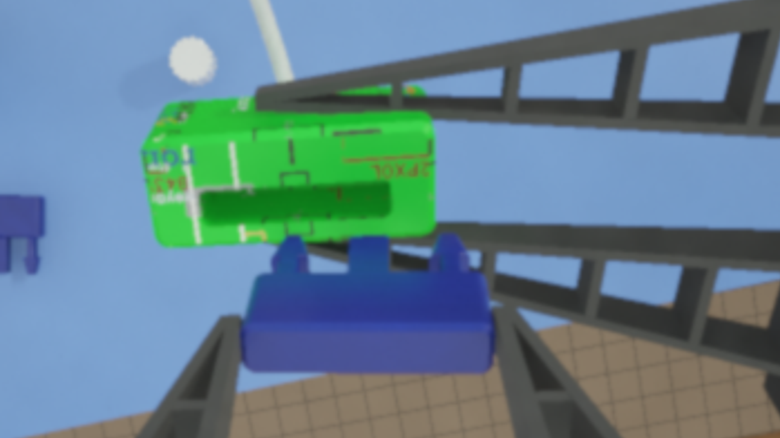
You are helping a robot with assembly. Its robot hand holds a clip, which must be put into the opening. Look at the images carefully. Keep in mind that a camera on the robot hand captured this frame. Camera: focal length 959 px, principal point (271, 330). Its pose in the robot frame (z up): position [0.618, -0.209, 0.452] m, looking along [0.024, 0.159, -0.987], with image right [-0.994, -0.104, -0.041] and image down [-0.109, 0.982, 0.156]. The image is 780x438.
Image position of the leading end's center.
(370, 250)
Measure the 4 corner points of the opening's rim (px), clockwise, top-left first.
(197, 190), (391, 179), (392, 217), (202, 227)
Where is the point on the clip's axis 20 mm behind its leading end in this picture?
(367, 301)
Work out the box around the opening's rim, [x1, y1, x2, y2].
[197, 179, 392, 227]
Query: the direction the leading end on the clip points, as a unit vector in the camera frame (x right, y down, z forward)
[0.11, -0.51, 0.85]
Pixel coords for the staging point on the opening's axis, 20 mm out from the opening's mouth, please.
(288, 248)
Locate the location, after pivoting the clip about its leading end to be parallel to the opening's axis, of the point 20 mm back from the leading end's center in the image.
(371, 300)
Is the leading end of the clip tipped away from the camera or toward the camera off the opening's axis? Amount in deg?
0 degrees
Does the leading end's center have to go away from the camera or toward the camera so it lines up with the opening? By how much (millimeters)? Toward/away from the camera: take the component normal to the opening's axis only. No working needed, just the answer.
Toward, 5.8 mm
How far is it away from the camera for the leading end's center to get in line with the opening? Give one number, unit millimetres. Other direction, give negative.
-5.8
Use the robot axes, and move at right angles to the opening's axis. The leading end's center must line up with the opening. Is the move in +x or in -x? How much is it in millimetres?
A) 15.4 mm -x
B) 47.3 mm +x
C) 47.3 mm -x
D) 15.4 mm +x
D
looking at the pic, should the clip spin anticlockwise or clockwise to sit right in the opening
anticlockwise
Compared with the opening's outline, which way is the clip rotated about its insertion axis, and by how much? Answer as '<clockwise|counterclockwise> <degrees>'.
clockwise 2
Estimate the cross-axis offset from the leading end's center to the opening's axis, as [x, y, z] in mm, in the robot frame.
[15.4, -4.5, 1.8]
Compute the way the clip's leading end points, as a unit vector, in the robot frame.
[-0.03, -0.38, -0.93]
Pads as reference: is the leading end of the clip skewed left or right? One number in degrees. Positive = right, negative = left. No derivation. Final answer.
2
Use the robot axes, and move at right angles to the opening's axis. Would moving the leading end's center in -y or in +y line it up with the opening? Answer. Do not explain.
-y
